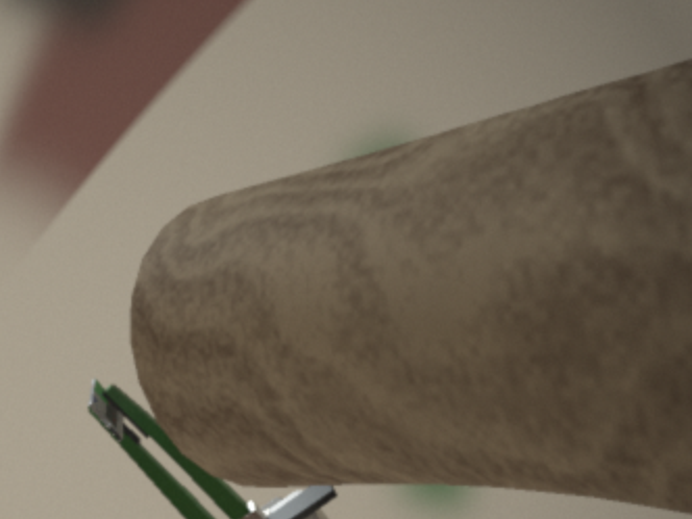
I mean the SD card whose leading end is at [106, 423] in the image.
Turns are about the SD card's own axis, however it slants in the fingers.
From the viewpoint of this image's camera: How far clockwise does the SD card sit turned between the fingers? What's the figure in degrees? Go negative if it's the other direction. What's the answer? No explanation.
6
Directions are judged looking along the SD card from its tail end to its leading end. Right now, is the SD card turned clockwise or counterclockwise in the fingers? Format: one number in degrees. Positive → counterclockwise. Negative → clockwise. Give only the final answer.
6
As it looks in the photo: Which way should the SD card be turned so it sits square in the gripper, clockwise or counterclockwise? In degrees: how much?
6 deg counterclockwise
